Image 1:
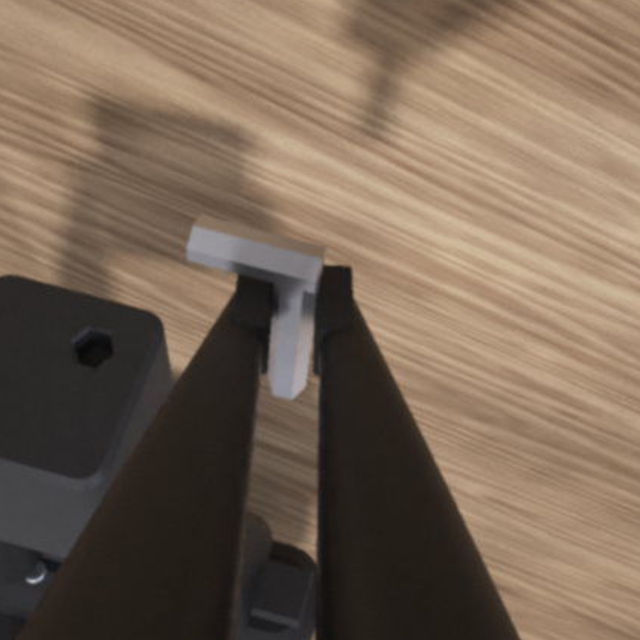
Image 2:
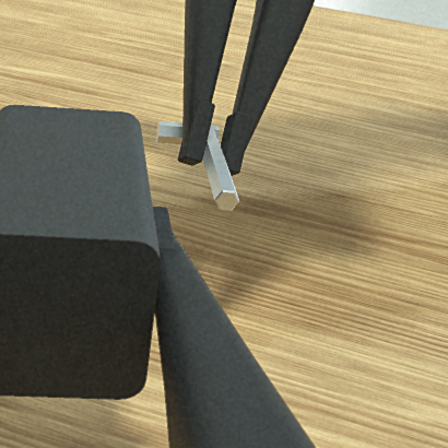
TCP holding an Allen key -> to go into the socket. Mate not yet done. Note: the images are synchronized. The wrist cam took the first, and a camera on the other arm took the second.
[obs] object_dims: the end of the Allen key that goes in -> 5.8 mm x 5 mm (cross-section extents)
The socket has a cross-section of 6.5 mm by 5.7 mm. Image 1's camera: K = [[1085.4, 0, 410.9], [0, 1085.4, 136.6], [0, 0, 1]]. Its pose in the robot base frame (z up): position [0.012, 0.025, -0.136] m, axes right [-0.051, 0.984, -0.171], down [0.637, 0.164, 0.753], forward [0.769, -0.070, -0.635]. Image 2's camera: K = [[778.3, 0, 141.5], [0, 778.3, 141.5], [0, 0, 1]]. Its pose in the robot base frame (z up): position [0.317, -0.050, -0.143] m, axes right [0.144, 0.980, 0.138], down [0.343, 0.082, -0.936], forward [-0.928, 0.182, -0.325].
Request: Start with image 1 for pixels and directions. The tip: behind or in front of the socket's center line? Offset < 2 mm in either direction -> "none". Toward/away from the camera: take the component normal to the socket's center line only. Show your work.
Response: Image 1: tip at (286, 382), socket at (92, 347)
Image 2: tip at (227, 201), socket at (90, 197)
Let g be the gap along the axis, d the offset away from image 1's camera, and s the offset to the right in image 1
s ≈ 27.9 mm
In image 1 it looks -14.6 mm out along the axis: 0.42 g + 0.89 d - 0.17 s = -14.6
In image 2 it looks -0.8 mm out along the axis: 0.47 g - 0.76 d - 0.45 s = -0.8
Solving: g = 4.0 mm, d = -13.0 mm
Answer: in front
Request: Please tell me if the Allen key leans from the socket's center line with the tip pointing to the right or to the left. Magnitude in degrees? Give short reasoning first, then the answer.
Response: Tip at (286, 382)
30 mm back along its center line: (295, 293)
If it were straight, that would be at (291, 294)
The difference has a component of 4.0 px to the right
At about 7.79 px/mm, that's 4.0 / 7.79 = 0.5 mm
Its rear end leans asin(0.5 / 30) = 1° that way, so its tip points to the left
Answer: left, 1°
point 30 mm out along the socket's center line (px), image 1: (64, 256)
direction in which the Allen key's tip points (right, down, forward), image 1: [-0.13, 0.57, 0.81]
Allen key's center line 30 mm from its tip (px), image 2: (210, 147)
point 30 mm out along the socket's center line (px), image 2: (90, 140)
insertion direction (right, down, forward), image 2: [0.06, 0.41, -0.91]
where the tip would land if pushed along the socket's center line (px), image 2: (230, 209)
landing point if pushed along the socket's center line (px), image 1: (286, 392)
